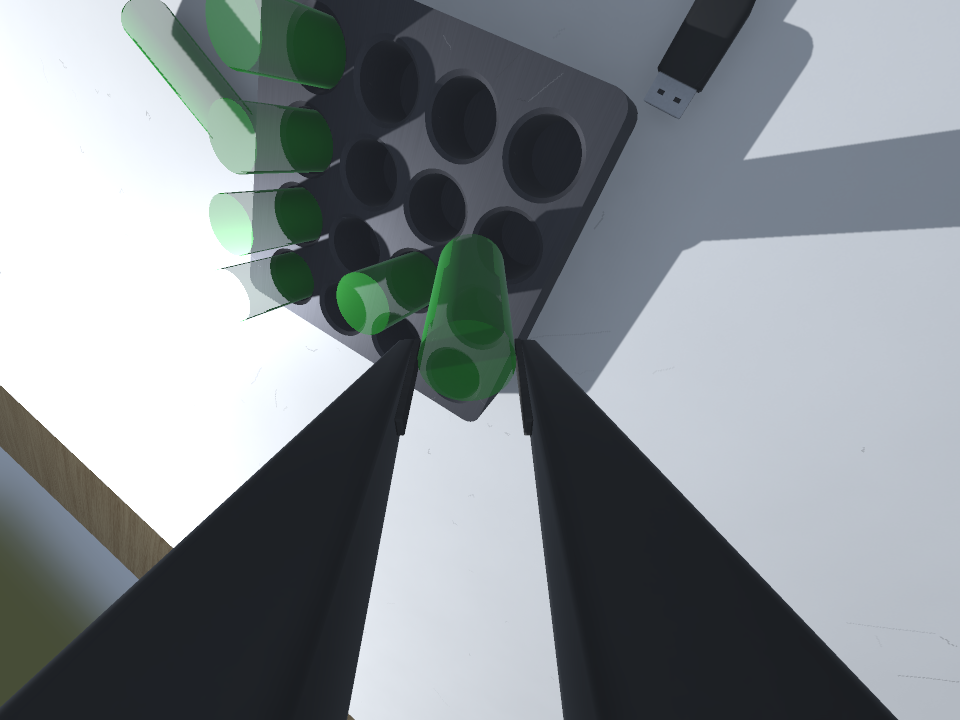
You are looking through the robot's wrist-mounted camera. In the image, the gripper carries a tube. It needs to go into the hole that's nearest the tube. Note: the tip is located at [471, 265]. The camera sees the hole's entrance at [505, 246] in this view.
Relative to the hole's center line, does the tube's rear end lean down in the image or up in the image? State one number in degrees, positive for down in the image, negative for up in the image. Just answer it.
19
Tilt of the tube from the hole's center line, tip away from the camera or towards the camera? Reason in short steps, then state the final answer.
Tip at [471, 265]
50 mm back along its center line: [468, 333]
If it were straight, that would be at [394, 303]
The difference has a component of 42.4 px towards the camera
At about 2.93 px/mm, that's 42.4 / 2.93 = 14.5 mm
Its rear end leans asin(14.5 / 50) = 17° that way, so its tip points away from the camera
Final answer: Away
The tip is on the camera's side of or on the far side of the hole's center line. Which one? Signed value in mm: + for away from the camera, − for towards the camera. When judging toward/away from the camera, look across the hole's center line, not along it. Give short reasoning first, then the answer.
Tip at [471, 265], hole at [505, 246]
Gap along the axis ≈ 12.9 mm
Pushed straight in, it lands at [485, 258]
Its miss has a component of 23.7 px away from the camera
Scale that way ≈ 2.33 px/mm
Offset = 23.7 / 2.33 = 10.2 mm
Final answer: 10.2
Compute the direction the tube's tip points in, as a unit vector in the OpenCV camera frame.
[0.00, -0.57, 0.82]
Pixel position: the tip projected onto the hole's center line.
[493, 253]
